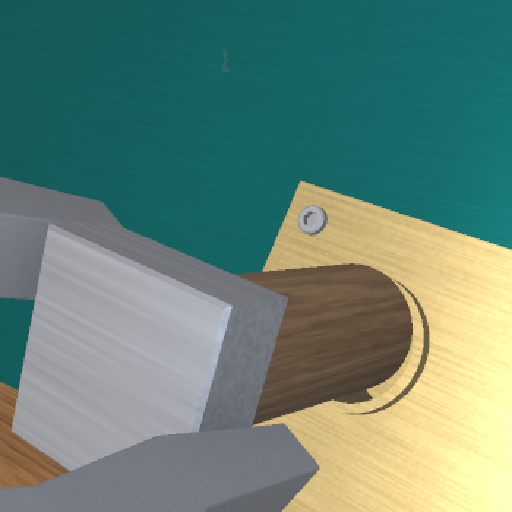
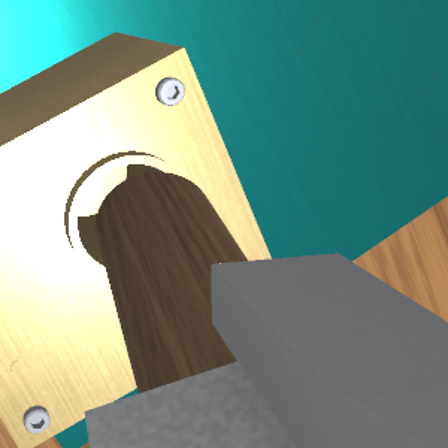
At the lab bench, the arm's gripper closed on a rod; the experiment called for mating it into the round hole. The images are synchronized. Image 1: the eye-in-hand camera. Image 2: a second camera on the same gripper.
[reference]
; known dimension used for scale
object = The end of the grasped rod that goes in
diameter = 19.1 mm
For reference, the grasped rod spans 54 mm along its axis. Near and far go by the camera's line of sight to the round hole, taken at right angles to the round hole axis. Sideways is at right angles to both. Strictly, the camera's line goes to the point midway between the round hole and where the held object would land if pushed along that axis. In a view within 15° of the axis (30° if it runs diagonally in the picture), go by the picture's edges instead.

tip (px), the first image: (352, 326)
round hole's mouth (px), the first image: (352, 341)
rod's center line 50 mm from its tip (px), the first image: (130, 371)
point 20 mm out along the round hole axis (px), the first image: (291, 321)
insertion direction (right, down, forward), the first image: [0.60, 0.12, 0.79]
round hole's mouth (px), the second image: (131, 218)
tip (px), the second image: (153, 223)
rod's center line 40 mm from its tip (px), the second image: (245, 431)
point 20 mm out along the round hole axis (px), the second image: (191, 274)
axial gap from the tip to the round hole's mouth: 3.6 mm
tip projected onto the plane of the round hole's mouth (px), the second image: (144, 215)
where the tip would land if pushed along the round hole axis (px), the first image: (362, 330)
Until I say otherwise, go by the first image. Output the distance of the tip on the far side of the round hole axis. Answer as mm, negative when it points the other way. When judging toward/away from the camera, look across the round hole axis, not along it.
-0.9
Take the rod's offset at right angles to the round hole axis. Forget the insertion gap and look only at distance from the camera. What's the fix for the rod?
Move it away from the camera.
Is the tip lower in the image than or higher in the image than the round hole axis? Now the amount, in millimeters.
higher, 2.1 mm
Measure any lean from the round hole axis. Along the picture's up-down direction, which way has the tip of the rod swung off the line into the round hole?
Upward
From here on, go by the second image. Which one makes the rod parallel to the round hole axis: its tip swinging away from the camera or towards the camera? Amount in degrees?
towards, 3°
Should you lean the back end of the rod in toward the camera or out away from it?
away
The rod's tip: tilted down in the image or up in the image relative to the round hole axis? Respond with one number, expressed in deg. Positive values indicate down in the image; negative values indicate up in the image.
-14
